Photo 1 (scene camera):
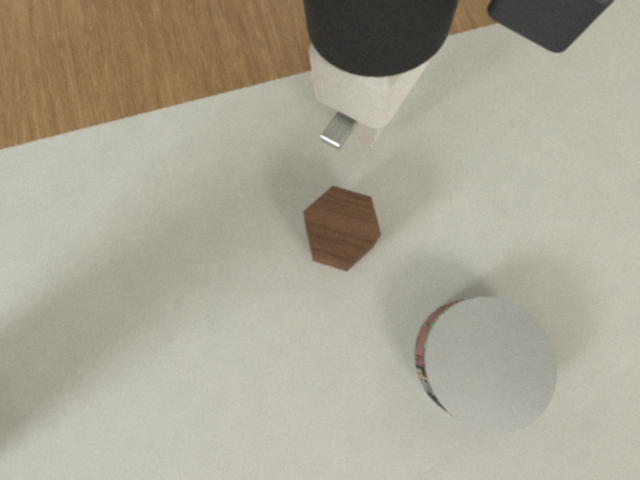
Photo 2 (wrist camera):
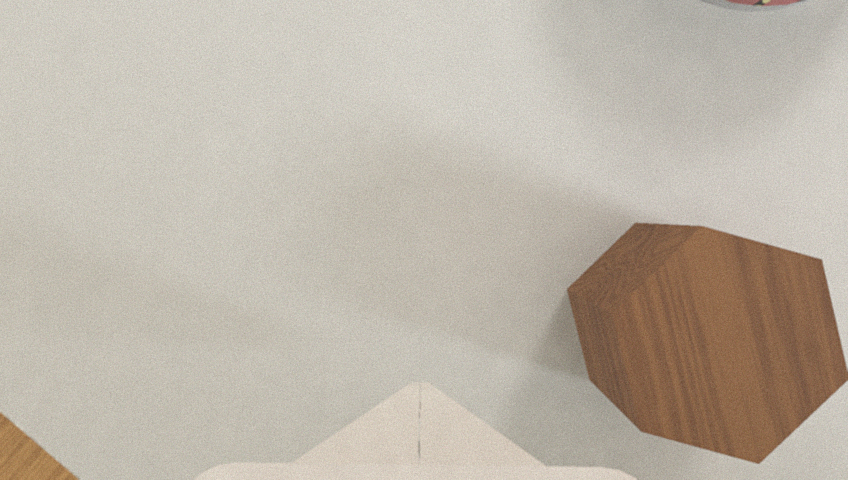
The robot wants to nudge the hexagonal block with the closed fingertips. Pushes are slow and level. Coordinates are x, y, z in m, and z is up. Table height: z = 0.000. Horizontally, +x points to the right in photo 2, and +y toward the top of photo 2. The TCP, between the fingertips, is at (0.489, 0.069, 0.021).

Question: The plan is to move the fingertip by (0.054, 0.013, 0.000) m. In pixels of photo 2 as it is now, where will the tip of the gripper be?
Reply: (627, 346)

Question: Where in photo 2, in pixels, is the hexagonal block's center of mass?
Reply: (689, 328)

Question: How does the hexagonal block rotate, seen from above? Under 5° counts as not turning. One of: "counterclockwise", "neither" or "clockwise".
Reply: neither

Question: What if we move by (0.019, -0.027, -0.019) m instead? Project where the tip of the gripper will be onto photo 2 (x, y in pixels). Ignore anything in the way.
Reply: (484, 465)

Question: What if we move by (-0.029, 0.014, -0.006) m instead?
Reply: (311, 337)
